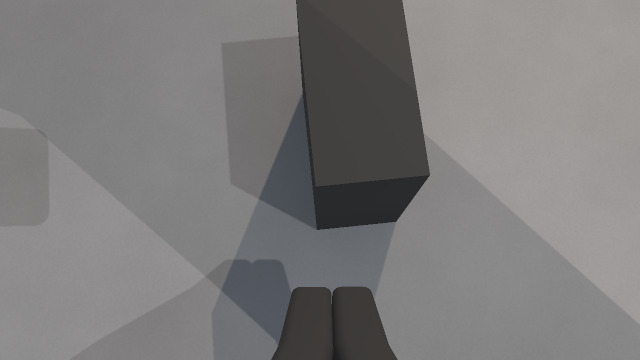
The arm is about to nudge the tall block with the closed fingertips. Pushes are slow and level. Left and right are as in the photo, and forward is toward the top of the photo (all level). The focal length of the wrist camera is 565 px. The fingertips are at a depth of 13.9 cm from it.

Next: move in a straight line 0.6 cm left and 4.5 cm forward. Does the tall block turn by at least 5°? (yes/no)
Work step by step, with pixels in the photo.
The push goes from (331, 323) to (309, 148).
In the photo, it goes mostly up.
The center of mass is at (352, 125). Projected to the push's height, it's at (356, 103).
The push's line passes left of the center of mass.
Pushing up, left of the center of mass, turns it clockwise.
Answer: yes

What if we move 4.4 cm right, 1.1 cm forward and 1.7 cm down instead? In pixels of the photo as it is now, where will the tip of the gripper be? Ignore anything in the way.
(485, 281)

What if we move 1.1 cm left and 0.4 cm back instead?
(288, 339)

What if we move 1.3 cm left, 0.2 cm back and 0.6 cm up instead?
(277, 333)

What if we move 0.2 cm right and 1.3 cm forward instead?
(340, 270)

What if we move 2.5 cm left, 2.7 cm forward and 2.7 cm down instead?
(248, 233)
